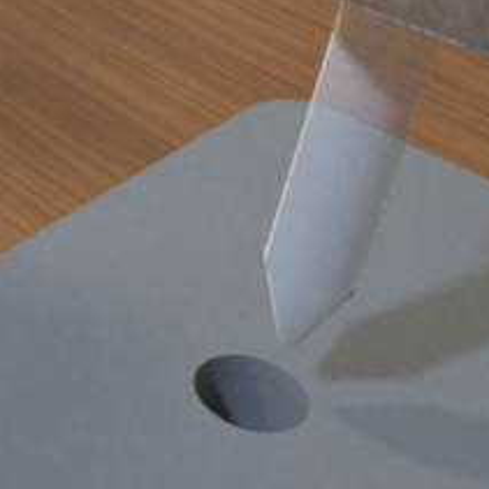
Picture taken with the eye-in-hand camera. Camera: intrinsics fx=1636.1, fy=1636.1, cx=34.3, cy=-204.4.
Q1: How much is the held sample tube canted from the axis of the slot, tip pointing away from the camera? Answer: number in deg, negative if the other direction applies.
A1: 4

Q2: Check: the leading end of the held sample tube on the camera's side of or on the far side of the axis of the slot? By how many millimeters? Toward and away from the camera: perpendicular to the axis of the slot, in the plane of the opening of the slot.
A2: Camera's side, 0.3 mm

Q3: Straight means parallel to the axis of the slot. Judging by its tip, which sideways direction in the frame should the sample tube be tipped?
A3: Right

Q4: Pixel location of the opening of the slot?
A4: x=251, y=392

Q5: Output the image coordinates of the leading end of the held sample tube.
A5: x=289, y=336

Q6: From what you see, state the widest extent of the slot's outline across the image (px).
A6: 120 px

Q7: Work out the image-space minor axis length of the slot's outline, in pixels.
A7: 71 px

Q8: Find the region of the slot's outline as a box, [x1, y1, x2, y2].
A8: [193, 354, 309, 432]

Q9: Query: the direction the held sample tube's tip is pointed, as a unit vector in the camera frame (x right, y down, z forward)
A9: [-0.20, 0.91, 0.38]

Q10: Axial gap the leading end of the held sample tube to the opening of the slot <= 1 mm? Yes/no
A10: No

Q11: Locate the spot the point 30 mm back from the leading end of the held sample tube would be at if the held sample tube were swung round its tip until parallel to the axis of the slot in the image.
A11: x=360, y=31

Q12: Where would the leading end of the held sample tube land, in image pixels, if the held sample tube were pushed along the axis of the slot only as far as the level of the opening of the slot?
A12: x=273, y=401
